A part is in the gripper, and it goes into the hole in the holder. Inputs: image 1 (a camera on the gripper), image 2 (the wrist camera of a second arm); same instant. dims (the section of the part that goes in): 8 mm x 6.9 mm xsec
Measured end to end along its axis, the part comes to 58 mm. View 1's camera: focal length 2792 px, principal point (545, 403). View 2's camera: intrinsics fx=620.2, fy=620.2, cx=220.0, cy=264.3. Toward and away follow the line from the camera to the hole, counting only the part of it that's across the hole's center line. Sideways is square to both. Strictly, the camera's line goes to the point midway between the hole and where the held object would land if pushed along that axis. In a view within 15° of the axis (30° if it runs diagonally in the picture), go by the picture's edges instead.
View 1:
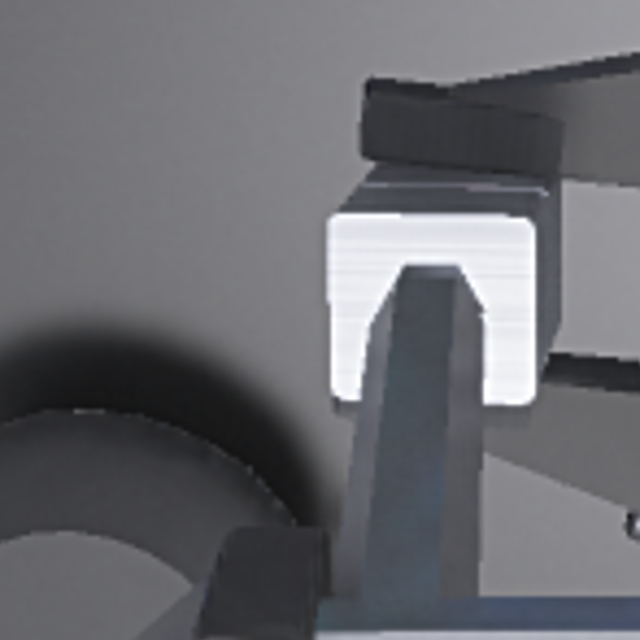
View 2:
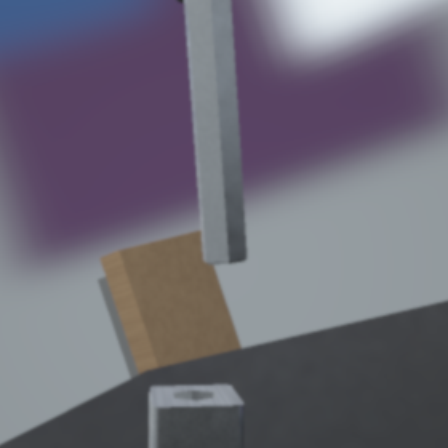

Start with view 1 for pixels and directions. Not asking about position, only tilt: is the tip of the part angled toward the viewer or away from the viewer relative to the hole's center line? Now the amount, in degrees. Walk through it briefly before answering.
Tip at (427, 322)
30 mm back along its center line: (413, 491)
If it were straight, that would be at (357, 446)
The difference has a component of 13.9 px away from the viewer
At about 16.09 px/mm, that's 13.9 / 16.09 = 0.9 mm
Its back end leans asin(0.9 / 30) = 2° that way, so its tip points toward the viewer
So: 2° toward
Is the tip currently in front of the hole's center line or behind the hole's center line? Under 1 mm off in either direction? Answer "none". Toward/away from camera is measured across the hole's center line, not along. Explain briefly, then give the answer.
View 1: tip at (427, 322), hole at (431, 309)
View 2: tip at (225, 261), hole at (194, 395)
Let g be the gap along the axis, d the offset away from view 1's camera, and s the offset to the right in view 1
s ≈ 0.2 mm
In view 1 it looks 0.9 mm out along the axis: 0.27 g + 0.96 d = 0.9
In view 2 it looks 22.0 mm out along the axis: 0.98 g + 0.09 d - 0.2 s = 22.0
Solving: g = 23.0 mm, d = -5.5 mm
So: in front
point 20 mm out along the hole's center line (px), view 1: (393, 376)
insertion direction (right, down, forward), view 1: [0.10, -0.27, 0.96]
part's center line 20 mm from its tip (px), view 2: (216, 141)
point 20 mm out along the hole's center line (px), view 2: (195, 279)
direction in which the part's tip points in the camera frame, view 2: [0.07, 0.99, 0.13]
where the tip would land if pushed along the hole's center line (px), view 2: (224, 398)
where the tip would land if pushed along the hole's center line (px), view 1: (468, 249)
